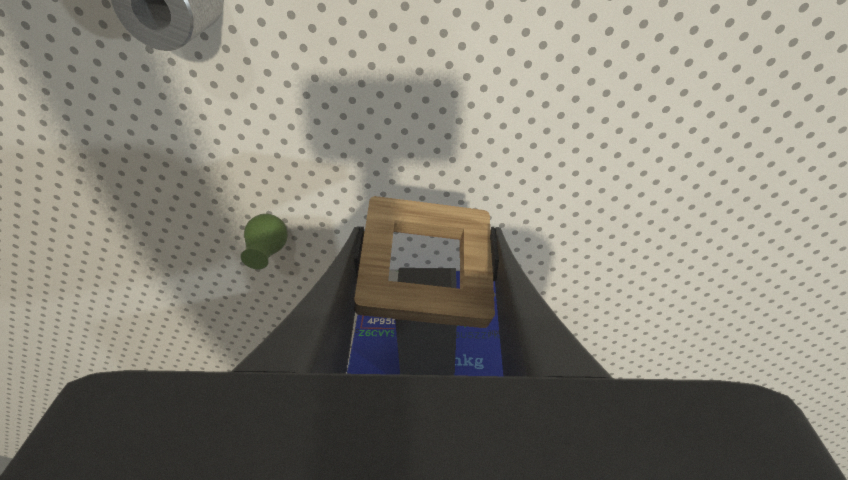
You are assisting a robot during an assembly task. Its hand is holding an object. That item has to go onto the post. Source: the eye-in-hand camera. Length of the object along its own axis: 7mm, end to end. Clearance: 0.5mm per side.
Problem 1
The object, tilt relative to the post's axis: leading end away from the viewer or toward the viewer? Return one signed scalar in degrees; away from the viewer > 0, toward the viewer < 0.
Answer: +14
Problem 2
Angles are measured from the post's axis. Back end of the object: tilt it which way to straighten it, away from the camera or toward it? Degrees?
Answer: Away from the camera, 14°
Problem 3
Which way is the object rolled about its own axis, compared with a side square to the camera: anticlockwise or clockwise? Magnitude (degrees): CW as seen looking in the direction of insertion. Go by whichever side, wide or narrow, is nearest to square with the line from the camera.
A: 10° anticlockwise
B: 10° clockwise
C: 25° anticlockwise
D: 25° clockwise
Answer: A
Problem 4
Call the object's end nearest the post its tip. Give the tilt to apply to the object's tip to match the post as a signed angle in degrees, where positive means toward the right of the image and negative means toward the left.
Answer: +9°
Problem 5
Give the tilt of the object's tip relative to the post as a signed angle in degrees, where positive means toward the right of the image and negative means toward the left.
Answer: -9°
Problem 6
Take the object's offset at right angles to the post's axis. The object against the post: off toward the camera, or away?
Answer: toward the camera
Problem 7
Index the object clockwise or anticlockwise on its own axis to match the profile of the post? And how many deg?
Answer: 0°
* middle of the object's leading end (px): [425, 264]
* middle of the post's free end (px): [426, 285]
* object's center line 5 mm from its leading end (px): [427, 256]
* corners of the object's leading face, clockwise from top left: [369, 207], [484, 222], [489, 329], [353, 315]
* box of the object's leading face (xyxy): [353, 207, 489, 329]
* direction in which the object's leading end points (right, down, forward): [-0.14, 0.57, 0.81]
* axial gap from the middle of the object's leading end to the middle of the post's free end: 18 mm
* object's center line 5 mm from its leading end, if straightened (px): [424, 253]
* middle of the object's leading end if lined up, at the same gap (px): [425, 248]
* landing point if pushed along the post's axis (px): [425, 301]
